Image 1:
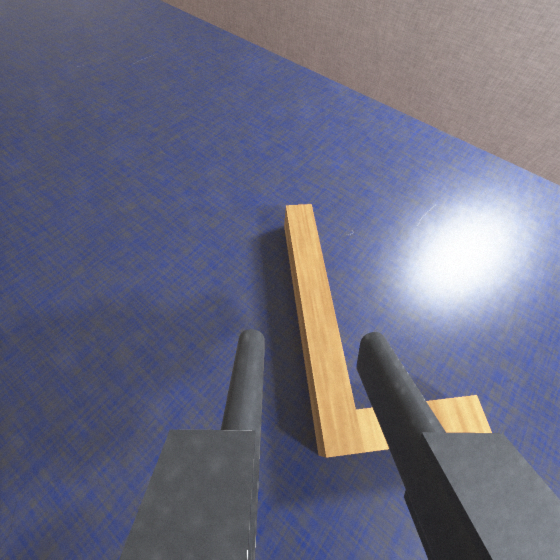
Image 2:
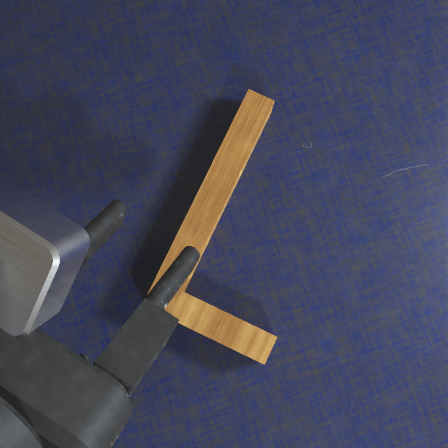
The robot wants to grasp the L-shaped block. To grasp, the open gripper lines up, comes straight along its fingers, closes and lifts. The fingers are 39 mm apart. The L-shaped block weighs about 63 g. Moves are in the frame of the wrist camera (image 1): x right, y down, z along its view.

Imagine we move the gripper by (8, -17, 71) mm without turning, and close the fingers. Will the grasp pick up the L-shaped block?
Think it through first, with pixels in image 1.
Open fingertips: (282, 298) and (341, 299)
Their height above the table: 14 mm
Way in: clear.
The fingers overlap it by 28 mm from their tips.
Width at the pads: 21 mm
Once gripped, the pads press on it head-on.
Weight: about 63 g
Center of mass: (340, 340)
The pads can hold that.
Answer: Yes
